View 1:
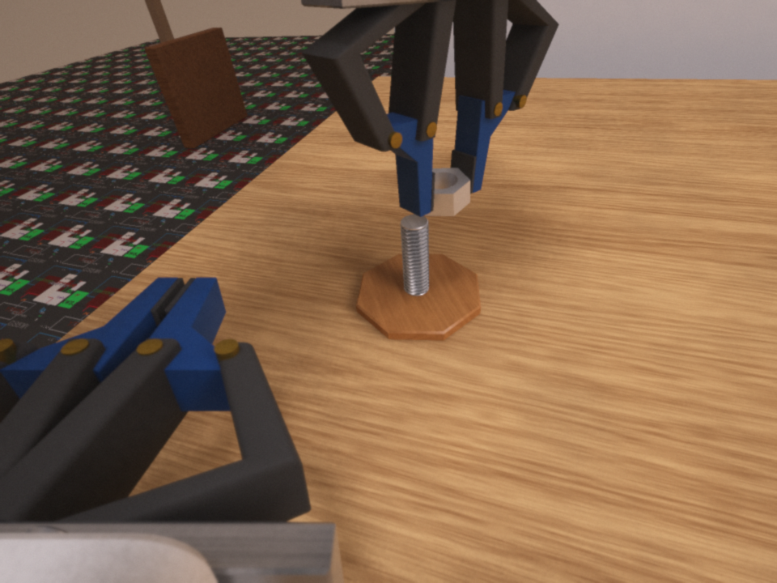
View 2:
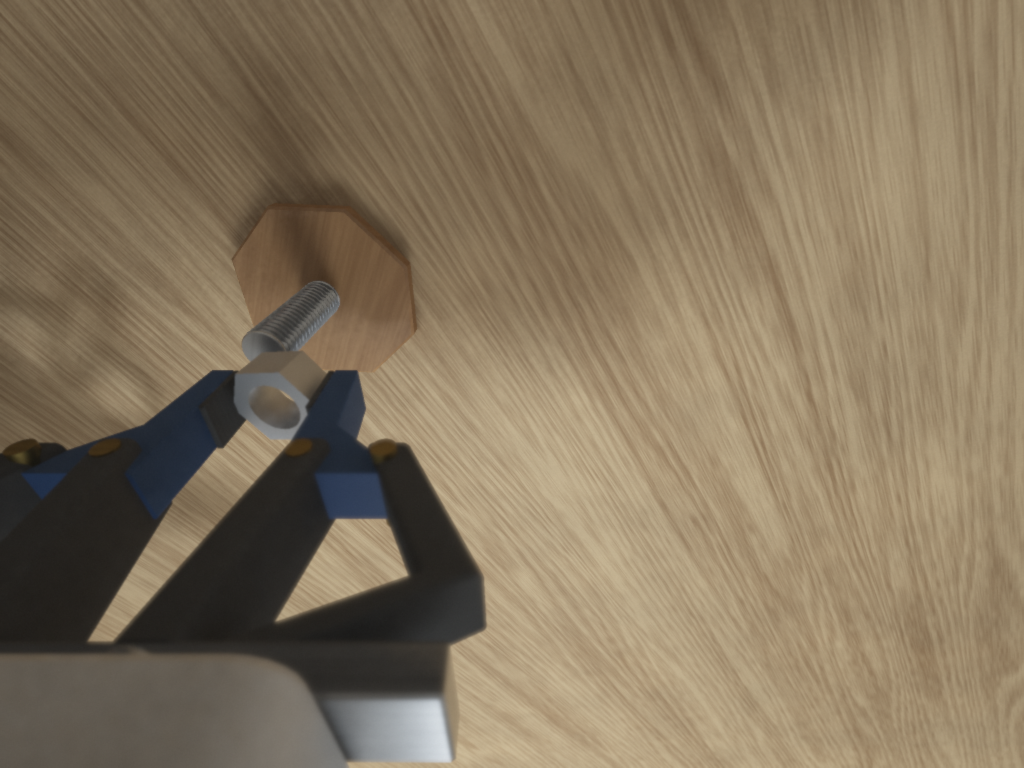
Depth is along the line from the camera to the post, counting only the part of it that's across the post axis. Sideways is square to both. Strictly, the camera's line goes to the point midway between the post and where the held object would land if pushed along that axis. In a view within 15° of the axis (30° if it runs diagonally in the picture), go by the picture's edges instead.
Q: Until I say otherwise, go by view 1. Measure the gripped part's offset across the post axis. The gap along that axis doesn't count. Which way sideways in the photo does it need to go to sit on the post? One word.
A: left

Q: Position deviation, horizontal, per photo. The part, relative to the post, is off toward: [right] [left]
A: Right

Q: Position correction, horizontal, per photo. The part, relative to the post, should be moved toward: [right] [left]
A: Left

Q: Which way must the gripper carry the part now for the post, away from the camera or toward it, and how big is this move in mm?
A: Toward the camera, 4 mm.

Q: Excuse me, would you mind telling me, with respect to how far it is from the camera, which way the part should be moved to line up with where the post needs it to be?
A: Nearer the camera

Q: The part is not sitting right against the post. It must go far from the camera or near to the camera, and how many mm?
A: Near to the camera, by 4 mm.

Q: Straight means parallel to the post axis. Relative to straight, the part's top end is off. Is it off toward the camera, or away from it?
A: toward

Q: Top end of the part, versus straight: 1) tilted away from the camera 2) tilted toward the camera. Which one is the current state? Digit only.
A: 2

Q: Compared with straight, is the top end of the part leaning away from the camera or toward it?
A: Toward

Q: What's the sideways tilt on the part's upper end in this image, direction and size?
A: Left, 3°

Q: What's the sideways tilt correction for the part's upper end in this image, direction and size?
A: Right, 3°
